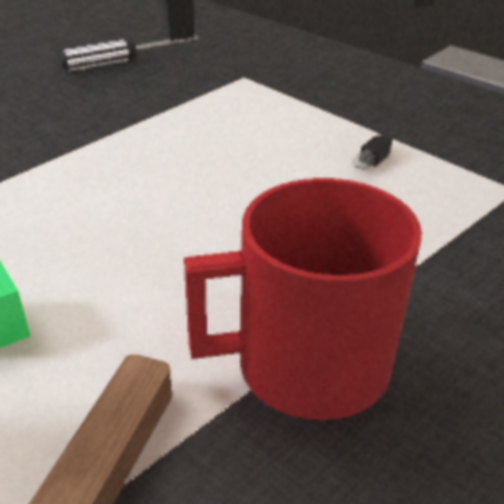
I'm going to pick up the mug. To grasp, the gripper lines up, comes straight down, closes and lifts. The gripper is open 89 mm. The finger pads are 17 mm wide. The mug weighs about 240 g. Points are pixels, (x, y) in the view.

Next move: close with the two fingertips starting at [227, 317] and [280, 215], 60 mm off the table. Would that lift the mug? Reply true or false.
true
